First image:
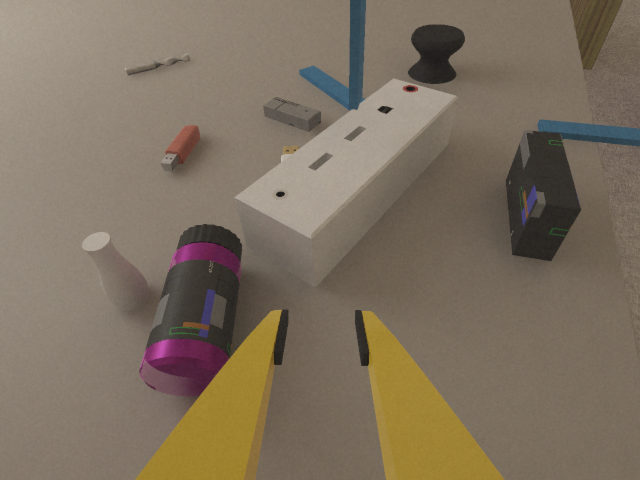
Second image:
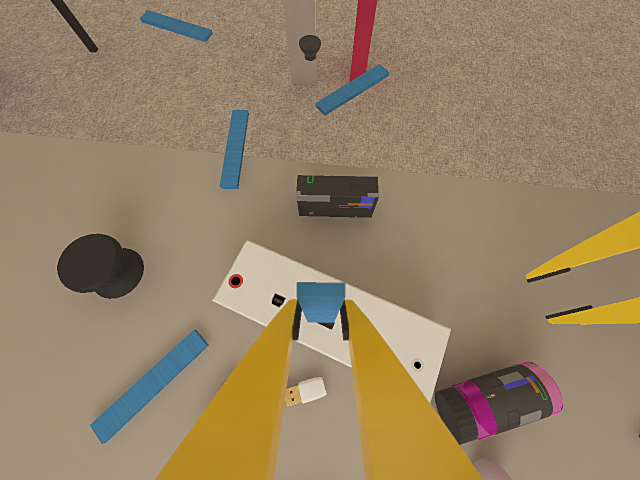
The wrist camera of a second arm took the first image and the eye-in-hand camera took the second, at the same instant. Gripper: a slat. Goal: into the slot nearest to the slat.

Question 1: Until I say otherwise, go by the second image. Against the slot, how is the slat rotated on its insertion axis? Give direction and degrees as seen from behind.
Anticlockwise 24°
